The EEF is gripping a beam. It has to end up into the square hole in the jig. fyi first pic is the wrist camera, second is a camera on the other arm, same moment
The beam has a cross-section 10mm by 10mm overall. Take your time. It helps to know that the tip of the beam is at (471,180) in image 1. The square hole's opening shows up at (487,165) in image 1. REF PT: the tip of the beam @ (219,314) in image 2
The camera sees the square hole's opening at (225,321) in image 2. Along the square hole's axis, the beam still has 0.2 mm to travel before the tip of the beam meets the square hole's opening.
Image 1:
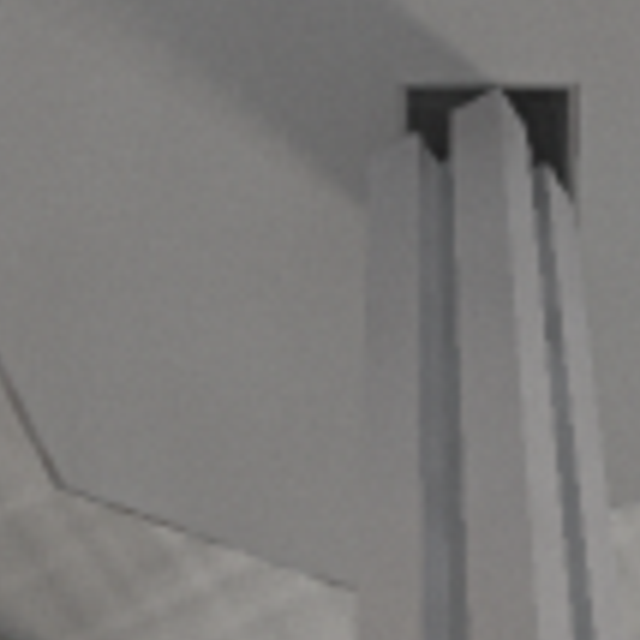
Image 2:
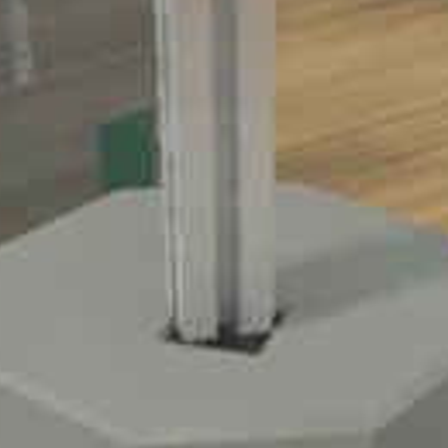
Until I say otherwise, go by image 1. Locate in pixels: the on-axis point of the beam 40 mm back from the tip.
(487,522)

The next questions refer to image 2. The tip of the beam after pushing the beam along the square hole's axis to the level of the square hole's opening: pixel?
(219,315)

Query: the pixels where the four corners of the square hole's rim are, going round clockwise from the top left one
(194,292), (284,305), (257,352), (163,337)

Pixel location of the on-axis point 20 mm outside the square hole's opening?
(222,153)

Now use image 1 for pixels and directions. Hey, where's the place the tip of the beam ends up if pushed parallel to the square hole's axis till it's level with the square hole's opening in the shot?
(471,179)

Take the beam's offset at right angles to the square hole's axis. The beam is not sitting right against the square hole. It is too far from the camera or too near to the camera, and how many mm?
Too far from the camera, by 1.0 mm.

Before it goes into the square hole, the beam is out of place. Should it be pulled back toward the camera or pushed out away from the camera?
Pulled back

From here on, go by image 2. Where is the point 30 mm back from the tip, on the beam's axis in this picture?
(214,53)

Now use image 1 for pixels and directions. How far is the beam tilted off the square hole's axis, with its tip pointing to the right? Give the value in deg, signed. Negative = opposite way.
0

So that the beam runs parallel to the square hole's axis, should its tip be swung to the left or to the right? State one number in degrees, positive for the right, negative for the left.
0

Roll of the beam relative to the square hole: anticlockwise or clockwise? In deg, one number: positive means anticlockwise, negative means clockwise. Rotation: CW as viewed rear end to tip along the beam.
30

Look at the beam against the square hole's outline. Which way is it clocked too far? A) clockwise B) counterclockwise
B

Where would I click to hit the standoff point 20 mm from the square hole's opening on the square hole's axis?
(494,316)

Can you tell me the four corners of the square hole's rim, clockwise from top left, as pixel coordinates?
(407,92), (568,91), (567,237), (408,238)

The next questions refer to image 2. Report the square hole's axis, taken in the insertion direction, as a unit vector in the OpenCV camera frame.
[0.00, 0.82, 0.57]

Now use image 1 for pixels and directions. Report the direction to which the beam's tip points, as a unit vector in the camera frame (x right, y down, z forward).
[-0.02, -0.25, 0.97]
